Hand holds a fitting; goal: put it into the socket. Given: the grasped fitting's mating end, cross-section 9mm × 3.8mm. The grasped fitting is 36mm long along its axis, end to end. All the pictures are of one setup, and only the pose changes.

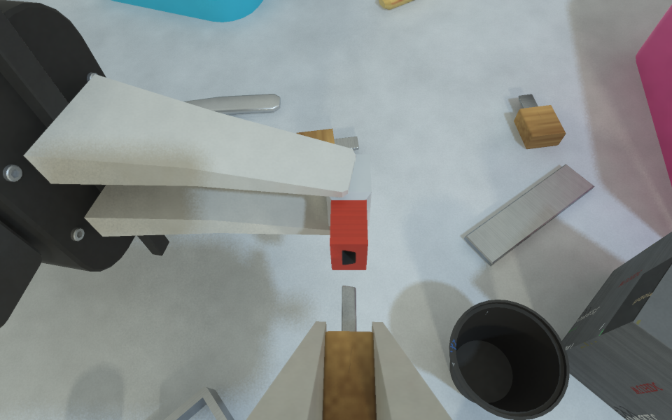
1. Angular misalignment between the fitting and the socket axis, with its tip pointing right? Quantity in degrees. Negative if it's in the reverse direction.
0

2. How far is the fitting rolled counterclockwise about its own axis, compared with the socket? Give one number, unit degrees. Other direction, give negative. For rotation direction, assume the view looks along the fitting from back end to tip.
0

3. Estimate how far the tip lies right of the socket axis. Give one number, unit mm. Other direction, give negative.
0

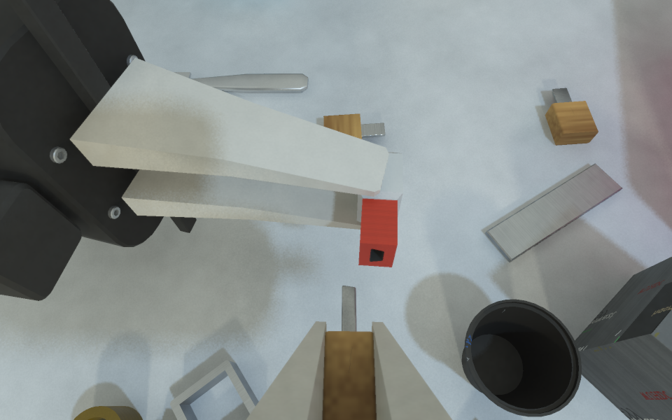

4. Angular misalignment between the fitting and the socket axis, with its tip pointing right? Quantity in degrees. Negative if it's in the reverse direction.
-4

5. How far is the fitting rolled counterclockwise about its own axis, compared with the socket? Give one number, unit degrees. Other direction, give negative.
0

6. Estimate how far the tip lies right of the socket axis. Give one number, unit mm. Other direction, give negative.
-7

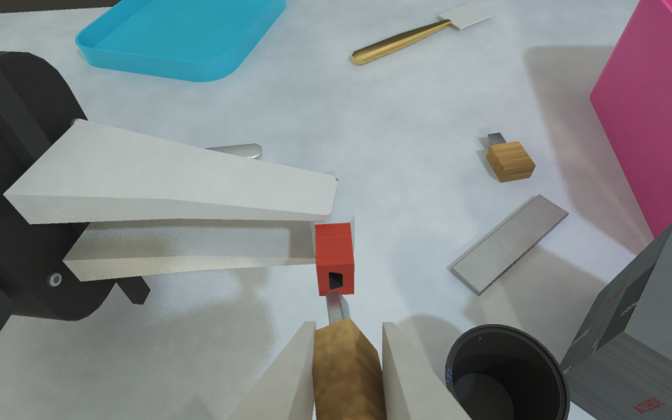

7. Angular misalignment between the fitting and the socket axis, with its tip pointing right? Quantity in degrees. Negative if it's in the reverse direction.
-5

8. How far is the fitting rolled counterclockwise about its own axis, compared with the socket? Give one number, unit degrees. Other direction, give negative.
23

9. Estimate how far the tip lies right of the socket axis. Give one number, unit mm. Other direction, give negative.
0

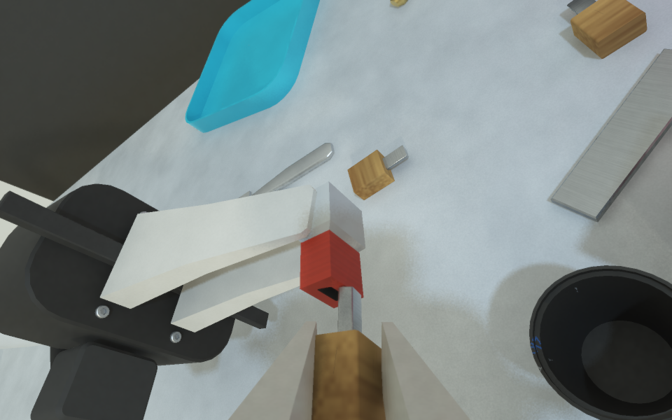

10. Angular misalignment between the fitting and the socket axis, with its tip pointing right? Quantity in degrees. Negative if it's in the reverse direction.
3

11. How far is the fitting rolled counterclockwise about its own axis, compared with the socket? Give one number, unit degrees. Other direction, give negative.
-11

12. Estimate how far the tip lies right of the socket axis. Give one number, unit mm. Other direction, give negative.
5

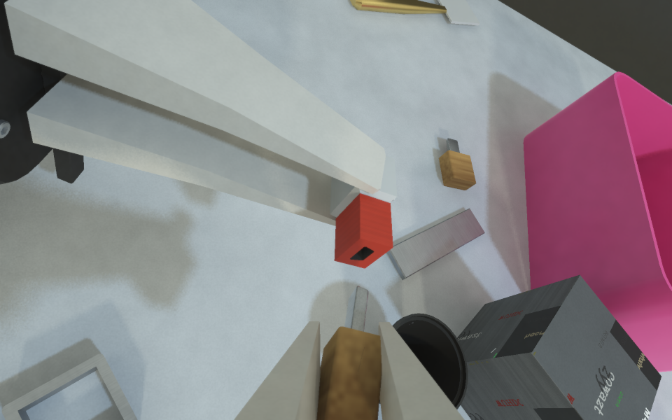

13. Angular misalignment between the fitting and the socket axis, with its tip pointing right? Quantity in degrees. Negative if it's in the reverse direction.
7

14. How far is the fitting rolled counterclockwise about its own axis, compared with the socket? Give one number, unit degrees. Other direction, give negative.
13

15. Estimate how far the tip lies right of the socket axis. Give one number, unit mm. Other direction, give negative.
-1

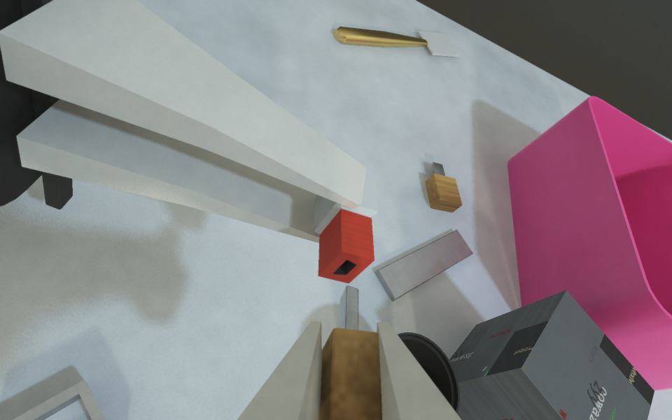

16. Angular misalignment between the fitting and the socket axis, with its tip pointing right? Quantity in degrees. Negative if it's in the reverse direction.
2

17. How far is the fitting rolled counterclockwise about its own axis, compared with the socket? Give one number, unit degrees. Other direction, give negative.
15

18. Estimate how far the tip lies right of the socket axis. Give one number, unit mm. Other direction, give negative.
1

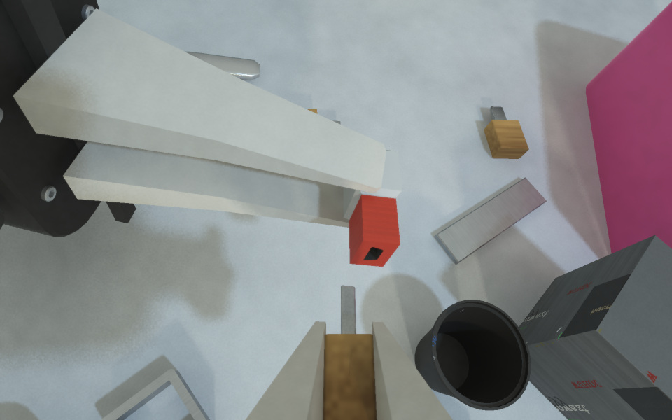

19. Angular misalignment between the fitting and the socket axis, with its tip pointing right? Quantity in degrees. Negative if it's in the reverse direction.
0

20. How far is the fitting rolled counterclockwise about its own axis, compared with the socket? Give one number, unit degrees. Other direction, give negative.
14

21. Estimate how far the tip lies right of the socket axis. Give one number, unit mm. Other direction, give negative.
-8

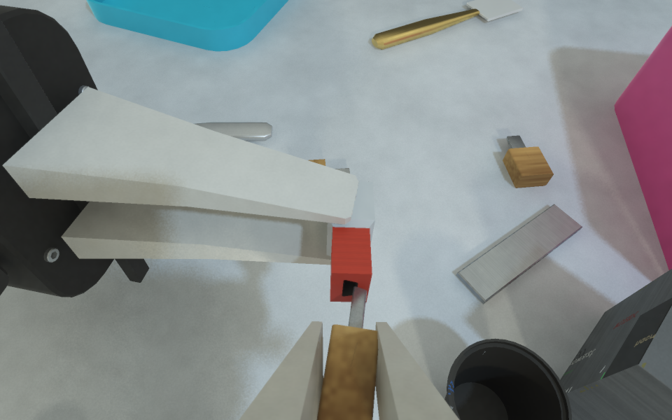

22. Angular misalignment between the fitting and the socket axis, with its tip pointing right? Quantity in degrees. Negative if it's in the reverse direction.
8

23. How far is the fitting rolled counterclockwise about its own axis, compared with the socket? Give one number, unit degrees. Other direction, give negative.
0

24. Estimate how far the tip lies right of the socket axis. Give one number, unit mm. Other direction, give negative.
3
